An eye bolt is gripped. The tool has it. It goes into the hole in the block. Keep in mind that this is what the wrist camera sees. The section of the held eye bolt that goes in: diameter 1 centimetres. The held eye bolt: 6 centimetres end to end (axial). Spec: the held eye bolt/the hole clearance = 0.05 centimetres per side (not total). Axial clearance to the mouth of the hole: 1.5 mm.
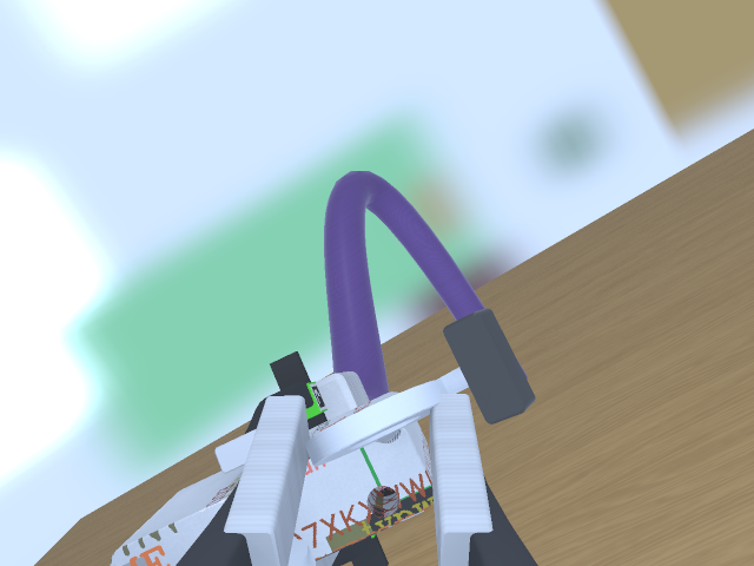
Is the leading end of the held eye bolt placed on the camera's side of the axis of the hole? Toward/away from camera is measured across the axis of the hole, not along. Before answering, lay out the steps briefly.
Leading end at (386, 428), hole at (383, 501)
Gap along the axis ≈ 1.5 mm
Pushed straight in, it lands at (387, 427)
Its miss has a component of 74.4 px towards the camera
Scale that way ≈ 2.92 px/mm
Offset = 74.4 / 2.92 = 25.5 mm
=> Yes

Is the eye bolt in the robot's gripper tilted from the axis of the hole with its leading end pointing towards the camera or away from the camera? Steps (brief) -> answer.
Leading end at (386, 428)
50 mm back along its center line: (376, 420)
If it were straight, that would be at (381, 484)
The difference has a component of 60.1 px towards the camera
At about 4.04 px/mm, that's 60.1 / 4.04 = 14.9 mm
Its back end leans asin(14.9 / 50) = 17° that way, so its leading end points away from the camera
=> Away
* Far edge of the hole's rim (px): (381, 517)
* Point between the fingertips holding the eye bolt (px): (368, 422)
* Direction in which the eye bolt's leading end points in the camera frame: [0.06, 0.30, 0.95]
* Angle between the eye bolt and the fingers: 45°
